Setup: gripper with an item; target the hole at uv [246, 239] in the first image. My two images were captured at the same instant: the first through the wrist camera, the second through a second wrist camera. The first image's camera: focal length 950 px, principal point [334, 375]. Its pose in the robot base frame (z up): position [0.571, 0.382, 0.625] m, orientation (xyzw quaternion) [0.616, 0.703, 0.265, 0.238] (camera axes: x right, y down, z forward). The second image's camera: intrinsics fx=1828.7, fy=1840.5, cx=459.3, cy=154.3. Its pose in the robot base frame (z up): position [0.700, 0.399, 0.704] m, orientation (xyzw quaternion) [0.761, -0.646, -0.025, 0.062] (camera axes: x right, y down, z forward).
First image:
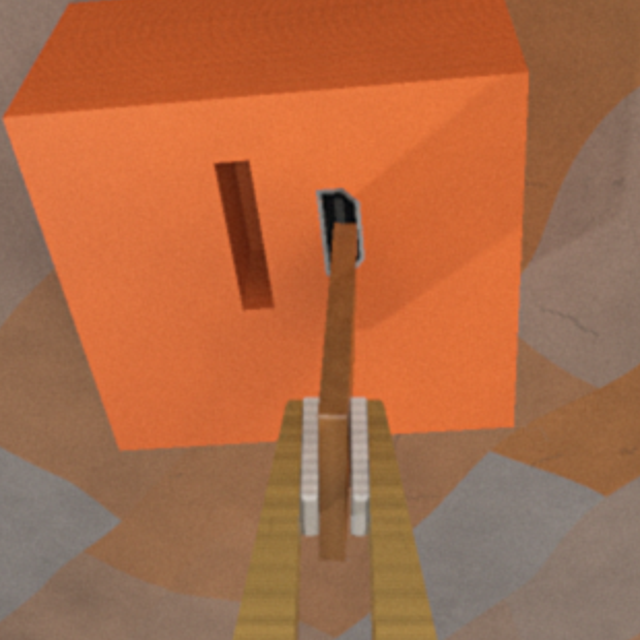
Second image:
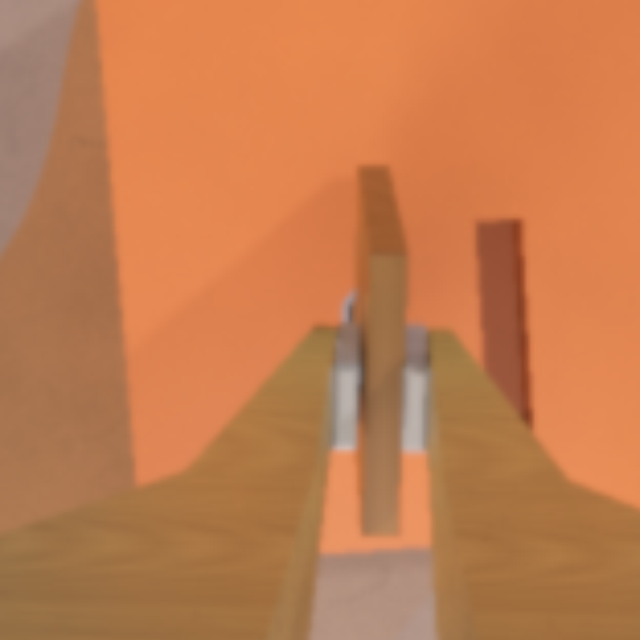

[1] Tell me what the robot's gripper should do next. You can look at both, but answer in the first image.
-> Tilt the item's back end 2° to the right and 2° further from the camera, pivoting on its leading end. Turn it 5° anticlockwise, as seen from its back end. Move the item 16.3 mm to the left and 6.0 mm nearer to the camera. Then guide it straight in.
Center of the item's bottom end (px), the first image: [345, 293]
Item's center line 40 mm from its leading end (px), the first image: [333, 471]
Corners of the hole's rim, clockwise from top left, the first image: [213, 163], [249, 160], [274, 308], [242, 310]
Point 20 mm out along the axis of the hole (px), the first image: [235, 318]
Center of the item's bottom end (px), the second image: [369, 279]
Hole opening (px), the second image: [505, 339]
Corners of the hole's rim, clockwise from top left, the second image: [474, 221], [522, 218], [534, 455], [488, 458]
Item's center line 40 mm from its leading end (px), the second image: [382, 384]
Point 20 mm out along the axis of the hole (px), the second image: [517, 383]
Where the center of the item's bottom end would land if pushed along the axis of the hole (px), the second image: [370, 272]
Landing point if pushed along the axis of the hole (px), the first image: [345, 278]
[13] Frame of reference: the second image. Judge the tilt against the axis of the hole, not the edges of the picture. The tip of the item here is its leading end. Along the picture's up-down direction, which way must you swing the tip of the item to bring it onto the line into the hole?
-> Downward
